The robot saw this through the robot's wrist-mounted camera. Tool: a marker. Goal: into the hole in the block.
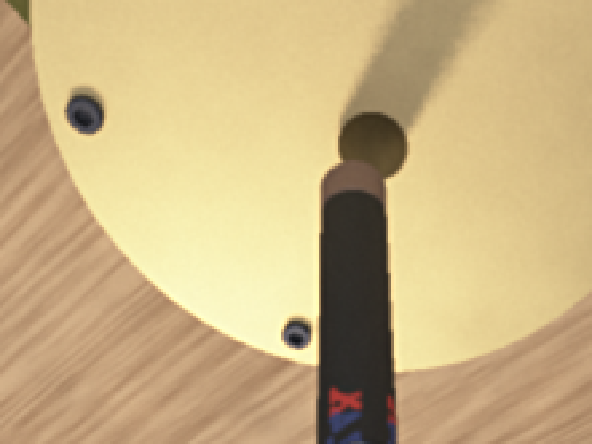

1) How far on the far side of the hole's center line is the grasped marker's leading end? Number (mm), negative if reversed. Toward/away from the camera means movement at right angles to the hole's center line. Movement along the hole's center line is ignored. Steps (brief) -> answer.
Leading end at [353, 186], hole at [372, 147]
Gap along the axis ≈ 7.0 mm
Pushed straight in, it lands at [355, 168]
Its miss has a component of 23.8 px farther from the camera
Scale that way ≈ 4.99 px/mm
Offset = 23.8 / 4.99 = 4.8 mm
Answer: +4.8

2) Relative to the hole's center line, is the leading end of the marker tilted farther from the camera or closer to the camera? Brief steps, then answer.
Leading end at [353, 186]
50 mm back along its center line: [356, 386]
If it were straight, that would be at [330, 345]
The difference has a component of 39.9 px farther from the camera
At about 5.11 px/mm, that's 39.9 / 5.11 = 7.8 mm
Its tail end leans asin(7.8 / 50) = 9° that way, so its leading end points closer to the camera
Answer: Closer

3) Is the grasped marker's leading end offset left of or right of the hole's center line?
Left

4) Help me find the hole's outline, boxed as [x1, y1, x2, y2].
[337, 111, 408, 181]

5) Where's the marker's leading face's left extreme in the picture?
[325, 183]

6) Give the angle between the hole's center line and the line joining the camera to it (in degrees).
25

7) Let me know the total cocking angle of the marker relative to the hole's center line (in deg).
11
